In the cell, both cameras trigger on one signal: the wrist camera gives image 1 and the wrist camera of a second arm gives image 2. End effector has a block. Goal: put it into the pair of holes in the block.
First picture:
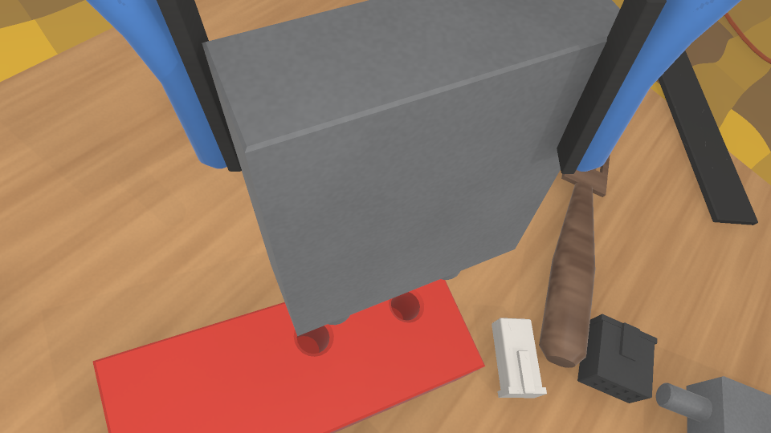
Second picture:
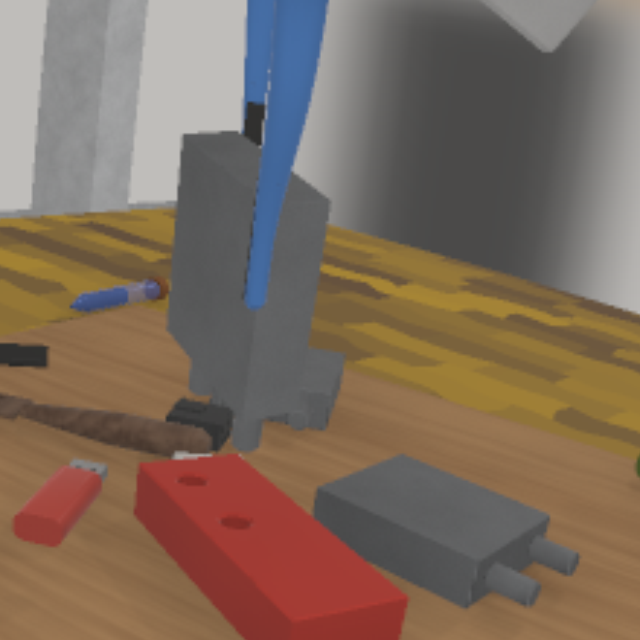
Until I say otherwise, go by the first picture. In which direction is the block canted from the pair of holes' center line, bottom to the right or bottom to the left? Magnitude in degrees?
Right, 14 degrees

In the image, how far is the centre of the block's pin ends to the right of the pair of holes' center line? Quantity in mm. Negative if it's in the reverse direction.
0.1

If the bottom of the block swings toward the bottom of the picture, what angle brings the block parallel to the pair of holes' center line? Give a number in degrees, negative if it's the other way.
-2

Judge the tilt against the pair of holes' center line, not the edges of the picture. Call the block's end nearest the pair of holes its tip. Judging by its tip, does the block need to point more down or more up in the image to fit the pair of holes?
up

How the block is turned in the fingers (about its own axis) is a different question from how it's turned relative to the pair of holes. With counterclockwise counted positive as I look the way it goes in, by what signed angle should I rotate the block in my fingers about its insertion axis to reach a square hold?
-24°

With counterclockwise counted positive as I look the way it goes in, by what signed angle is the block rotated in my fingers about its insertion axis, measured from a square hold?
24°

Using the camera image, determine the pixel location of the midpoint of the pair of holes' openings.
(362, 319)

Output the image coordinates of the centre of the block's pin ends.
(390, 286)

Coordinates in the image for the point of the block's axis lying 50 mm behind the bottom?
(409, 163)

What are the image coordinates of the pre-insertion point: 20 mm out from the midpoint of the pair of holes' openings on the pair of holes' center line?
(382, 295)

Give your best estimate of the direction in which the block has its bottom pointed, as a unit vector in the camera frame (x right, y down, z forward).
[-0.05, 0.49, 0.87]

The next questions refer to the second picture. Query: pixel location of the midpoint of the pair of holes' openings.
(213, 498)

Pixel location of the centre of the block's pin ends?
(222, 416)

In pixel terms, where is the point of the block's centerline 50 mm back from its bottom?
(241, 257)

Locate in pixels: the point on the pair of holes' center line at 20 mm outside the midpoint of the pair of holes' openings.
(220, 436)

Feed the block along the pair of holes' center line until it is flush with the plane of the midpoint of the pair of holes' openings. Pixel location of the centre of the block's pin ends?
(212, 498)

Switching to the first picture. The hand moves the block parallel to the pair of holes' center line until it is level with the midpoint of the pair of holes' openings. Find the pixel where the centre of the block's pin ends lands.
(362, 319)
